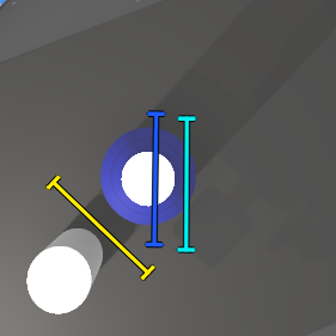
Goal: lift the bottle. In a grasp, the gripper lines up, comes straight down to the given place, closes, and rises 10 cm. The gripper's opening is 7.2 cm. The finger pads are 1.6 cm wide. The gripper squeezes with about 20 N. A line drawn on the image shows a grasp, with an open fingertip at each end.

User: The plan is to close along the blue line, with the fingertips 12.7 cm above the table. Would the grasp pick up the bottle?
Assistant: Yes.
